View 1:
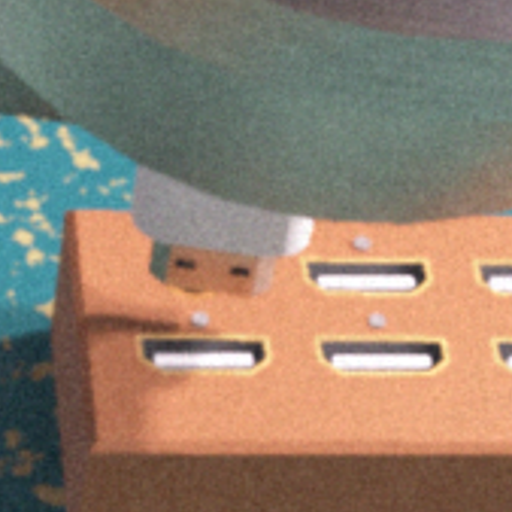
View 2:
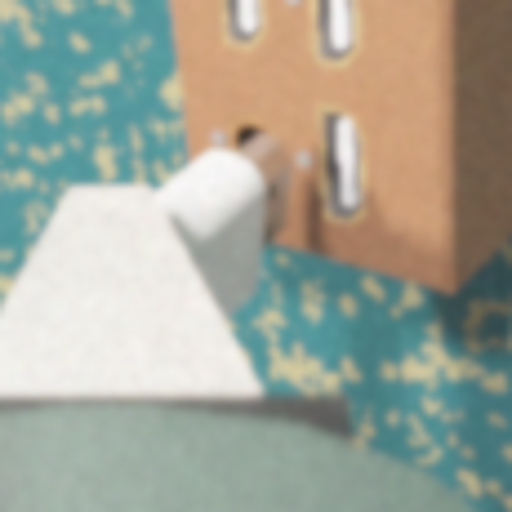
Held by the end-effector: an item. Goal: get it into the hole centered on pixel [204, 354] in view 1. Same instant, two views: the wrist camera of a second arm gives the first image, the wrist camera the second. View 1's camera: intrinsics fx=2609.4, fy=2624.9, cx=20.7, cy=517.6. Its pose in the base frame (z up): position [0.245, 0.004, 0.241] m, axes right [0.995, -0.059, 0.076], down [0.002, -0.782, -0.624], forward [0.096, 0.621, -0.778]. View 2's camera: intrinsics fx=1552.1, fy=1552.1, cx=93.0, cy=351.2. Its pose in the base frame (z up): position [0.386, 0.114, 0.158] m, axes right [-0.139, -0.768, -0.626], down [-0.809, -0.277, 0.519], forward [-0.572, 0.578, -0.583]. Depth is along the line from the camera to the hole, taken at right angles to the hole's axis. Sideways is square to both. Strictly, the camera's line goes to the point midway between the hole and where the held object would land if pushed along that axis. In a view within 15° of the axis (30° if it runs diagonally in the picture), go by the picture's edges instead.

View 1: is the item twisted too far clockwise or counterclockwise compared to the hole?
clockwise
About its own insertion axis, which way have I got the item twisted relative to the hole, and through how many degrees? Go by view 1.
Clockwise, through 10.2 degrees.
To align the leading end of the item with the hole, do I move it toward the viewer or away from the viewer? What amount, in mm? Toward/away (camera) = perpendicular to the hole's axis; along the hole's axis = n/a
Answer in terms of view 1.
toward, 5 mm
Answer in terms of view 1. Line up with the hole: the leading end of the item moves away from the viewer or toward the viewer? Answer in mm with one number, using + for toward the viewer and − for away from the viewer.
5
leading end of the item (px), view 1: [209, 279]
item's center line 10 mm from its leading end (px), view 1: [220, 217]
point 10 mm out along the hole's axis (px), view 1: [216, 294]
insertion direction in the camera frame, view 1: [-0.08, 0.62, 0.78]
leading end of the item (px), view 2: [274, 188]
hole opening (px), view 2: [343, 167]
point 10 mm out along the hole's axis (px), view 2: [296, 207]
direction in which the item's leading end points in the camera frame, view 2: [0.61, -0.53, 0.59]
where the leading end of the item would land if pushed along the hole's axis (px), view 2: [309, 159]
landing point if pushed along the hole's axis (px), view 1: [200, 324]
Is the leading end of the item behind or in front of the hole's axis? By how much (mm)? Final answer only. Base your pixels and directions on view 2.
behind, 3 mm
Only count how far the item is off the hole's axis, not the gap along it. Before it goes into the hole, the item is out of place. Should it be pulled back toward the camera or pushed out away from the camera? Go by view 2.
Pulled back
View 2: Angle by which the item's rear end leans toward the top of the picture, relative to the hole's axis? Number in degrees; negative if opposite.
-1.0
